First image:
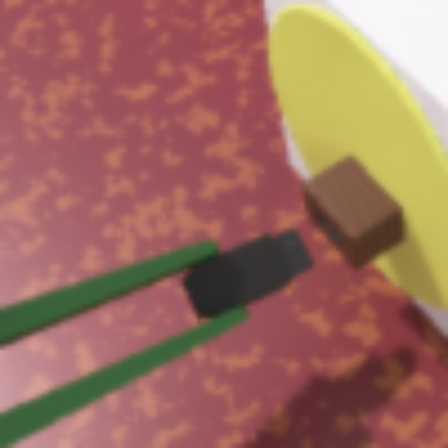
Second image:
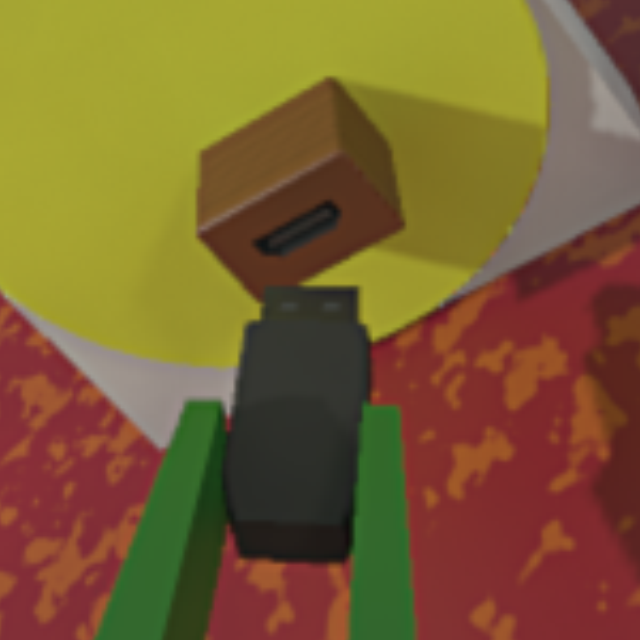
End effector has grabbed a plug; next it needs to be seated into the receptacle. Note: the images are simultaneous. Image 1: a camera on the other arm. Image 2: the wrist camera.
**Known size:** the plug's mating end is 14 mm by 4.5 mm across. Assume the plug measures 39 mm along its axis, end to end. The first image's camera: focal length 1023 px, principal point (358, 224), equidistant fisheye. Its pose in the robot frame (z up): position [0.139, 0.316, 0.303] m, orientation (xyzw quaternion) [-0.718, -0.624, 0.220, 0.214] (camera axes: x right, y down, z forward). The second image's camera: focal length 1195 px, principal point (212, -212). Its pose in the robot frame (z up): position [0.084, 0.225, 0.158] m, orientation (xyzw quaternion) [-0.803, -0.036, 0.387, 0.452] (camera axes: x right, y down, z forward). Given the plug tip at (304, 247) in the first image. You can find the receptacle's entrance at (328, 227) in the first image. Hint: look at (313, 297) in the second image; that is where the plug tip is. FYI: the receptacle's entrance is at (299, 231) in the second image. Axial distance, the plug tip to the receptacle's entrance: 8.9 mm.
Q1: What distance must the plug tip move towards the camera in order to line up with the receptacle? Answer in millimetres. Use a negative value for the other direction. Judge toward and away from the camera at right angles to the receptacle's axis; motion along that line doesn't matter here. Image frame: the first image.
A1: 4.2
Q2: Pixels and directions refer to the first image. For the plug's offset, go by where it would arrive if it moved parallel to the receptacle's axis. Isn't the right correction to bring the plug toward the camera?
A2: Yes
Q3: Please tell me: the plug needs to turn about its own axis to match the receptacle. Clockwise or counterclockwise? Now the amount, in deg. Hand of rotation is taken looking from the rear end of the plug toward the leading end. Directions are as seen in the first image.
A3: counterclockwise, 29.4°
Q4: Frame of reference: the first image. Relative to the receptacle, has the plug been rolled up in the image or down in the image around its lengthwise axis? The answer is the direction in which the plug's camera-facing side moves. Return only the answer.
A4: down
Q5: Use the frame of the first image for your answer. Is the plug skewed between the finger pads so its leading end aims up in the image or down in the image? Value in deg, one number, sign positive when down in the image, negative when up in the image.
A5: 0.0
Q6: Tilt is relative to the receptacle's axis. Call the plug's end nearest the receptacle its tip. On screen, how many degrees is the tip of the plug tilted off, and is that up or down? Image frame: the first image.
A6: 7.1°, down
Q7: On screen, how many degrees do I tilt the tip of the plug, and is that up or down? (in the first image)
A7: 7.1°, up
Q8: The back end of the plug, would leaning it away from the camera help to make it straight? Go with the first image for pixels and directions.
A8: Yes
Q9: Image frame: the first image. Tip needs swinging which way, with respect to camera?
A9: Toward the camera.
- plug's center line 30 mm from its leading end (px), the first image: (218, 286)
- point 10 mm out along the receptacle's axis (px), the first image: (302, 244)
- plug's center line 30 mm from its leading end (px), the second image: (296, 473)
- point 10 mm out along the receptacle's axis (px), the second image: (303, 281)
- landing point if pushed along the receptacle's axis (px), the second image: (309, 252)
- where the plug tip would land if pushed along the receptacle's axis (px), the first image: (327, 233)
